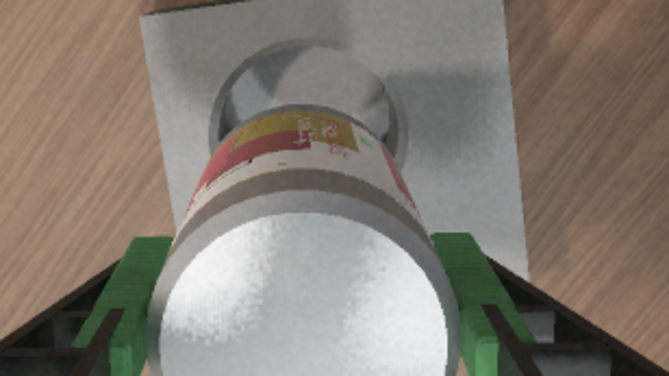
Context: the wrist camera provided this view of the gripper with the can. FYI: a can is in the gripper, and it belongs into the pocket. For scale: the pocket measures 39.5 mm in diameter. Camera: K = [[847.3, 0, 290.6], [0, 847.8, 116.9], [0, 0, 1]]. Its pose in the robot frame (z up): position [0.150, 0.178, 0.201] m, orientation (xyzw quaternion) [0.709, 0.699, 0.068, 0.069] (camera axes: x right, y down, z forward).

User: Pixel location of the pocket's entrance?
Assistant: (308, 137)
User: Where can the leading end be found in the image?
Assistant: (301, 202)
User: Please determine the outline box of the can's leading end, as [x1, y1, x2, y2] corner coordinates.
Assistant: [210, 113, 391, 287]
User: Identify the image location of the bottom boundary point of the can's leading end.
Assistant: (301, 287)
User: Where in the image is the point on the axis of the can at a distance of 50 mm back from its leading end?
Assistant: (302, 319)
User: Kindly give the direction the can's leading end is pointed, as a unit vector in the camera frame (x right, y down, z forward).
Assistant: [0.01, -0.19, 0.98]
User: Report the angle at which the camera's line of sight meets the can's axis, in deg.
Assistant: 17°
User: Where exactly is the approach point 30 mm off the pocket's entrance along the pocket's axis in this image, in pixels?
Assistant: (311, 173)
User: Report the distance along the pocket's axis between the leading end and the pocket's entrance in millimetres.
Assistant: Unclear from nearly end-on: probably 21 to 40 mm. A side view would help.
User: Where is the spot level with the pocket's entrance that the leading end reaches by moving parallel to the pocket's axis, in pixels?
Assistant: (299, 161)
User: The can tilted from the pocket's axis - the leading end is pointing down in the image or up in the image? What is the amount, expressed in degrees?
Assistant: 0°
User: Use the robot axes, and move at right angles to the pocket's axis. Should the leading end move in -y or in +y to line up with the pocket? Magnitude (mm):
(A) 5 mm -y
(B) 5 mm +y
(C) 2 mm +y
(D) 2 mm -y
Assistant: C
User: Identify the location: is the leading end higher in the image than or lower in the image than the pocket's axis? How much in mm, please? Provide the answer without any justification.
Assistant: lower, 5 mm
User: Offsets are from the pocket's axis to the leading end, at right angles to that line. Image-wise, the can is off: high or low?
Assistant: Low
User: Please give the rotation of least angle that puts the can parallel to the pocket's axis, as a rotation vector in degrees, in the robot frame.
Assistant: [0, 0, 0]
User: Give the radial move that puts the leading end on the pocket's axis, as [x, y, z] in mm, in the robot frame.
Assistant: [-5.3, 2.0, 0.0]
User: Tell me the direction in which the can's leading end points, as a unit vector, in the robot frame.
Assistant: [0.00, 0.01, -1.00]
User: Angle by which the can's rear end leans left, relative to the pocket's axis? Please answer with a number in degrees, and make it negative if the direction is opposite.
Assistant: 0
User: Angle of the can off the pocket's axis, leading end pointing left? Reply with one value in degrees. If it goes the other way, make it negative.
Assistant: 0
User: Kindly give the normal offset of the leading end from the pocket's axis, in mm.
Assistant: 6 mm
